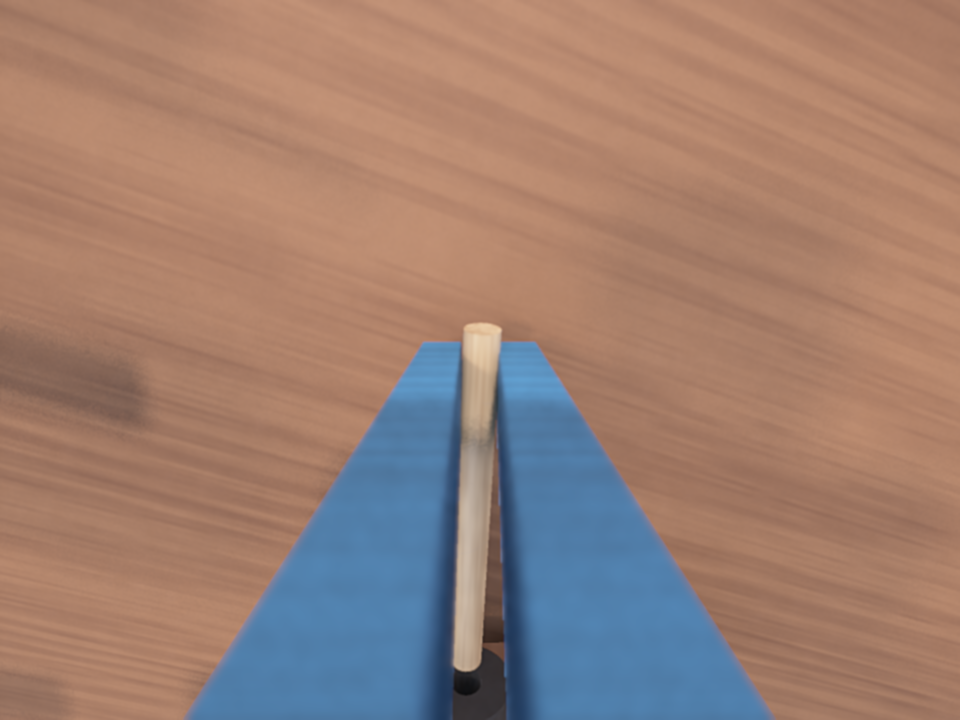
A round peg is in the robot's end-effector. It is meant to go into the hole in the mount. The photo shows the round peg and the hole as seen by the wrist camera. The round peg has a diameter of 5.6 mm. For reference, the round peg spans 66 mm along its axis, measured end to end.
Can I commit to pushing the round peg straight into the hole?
No. Swing the round peg's back end 3 degrees left and 2 degrees closer to the camera, pivoting on its tip. Then guide it straight in.
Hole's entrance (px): [466, 681]
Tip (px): [466, 658]
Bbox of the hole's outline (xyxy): [451, 668, 481, 695]
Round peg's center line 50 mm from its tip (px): [477, 422]
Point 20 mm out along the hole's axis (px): [465, 604]
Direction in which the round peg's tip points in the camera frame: [-0.05, 0.93, 0.37]
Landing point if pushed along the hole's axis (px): [466, 681]
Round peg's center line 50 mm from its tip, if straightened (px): [462, 429]
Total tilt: 4 degrees
